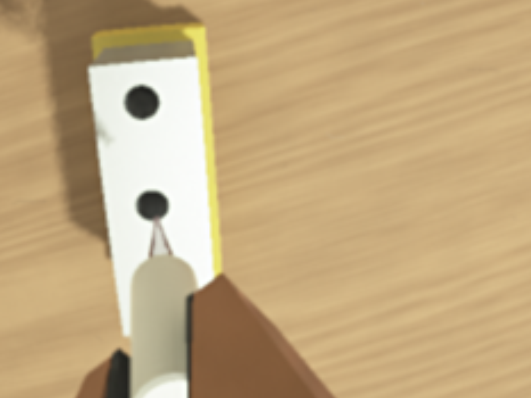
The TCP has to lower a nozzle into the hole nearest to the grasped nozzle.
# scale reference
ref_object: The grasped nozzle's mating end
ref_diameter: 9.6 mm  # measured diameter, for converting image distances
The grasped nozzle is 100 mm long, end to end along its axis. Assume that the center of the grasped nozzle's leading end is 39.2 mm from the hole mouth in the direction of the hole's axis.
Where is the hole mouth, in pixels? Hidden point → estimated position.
(152, 205)
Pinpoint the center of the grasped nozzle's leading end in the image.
(156, 219)
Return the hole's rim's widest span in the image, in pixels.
35 px
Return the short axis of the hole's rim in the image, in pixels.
32 px
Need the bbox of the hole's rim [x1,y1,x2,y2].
[135, 189, 170, 221]
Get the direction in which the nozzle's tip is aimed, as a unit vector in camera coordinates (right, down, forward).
[-0.07, -0.27, 0.96]
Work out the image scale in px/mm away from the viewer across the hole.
2.5
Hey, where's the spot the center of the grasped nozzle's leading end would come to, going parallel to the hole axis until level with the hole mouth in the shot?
(160, 177)
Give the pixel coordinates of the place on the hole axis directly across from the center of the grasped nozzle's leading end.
(147, 252)
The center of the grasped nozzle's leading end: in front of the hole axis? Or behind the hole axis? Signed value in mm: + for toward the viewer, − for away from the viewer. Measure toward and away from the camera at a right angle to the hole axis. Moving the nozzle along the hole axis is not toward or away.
+11.3
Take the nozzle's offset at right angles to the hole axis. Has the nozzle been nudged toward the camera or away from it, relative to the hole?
Toward it
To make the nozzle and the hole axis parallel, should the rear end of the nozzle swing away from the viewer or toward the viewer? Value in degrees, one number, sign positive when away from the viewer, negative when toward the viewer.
+4.3
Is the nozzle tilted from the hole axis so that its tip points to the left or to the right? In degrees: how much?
Left, 3.5°
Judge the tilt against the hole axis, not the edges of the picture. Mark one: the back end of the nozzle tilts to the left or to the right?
right
